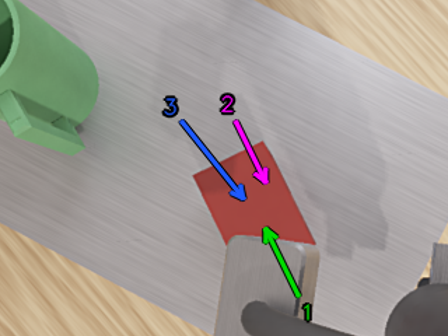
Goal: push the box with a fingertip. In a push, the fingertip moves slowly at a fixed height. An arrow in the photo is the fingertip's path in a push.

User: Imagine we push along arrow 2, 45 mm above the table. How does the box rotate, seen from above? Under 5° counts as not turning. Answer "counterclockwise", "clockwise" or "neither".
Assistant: clockwise
